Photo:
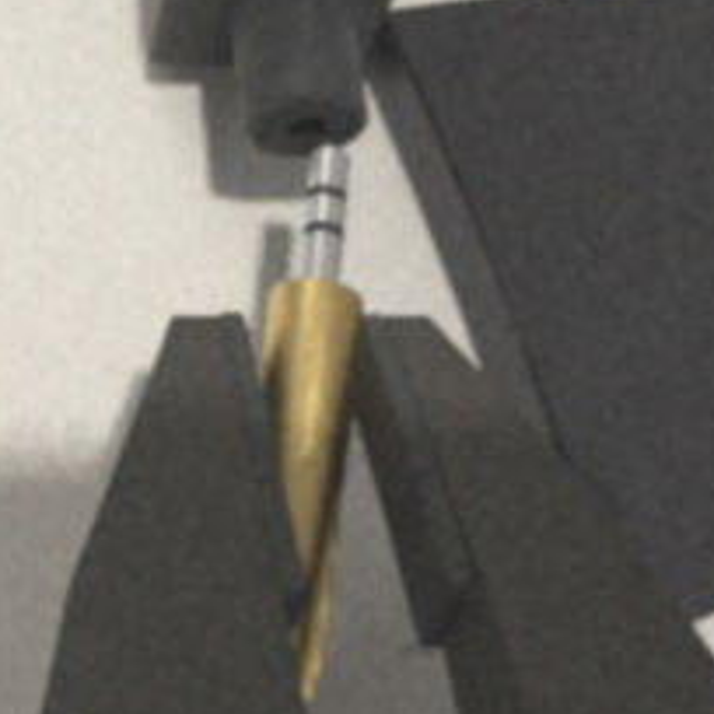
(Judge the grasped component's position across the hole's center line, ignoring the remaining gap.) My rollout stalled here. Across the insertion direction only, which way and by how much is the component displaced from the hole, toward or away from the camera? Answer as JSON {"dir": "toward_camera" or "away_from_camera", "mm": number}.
{"dir": "toward_camera", "mm": 1.0}
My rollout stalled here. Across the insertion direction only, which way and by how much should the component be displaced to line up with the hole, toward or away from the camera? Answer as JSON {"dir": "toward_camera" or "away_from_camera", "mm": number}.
{"dir": "away_from_camera", "mm": 1.0}
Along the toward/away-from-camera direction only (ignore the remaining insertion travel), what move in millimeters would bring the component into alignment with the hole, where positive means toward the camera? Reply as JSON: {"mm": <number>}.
{"mm": -1.0}
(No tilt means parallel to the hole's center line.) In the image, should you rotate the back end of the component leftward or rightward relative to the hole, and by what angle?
Rightward, 11°
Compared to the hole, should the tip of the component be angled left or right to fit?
Left.
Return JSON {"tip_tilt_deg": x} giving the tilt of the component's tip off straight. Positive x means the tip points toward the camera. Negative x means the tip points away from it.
{"tip_tilt_deg": -4}
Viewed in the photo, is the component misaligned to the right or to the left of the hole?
Right
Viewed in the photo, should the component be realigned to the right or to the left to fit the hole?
Left
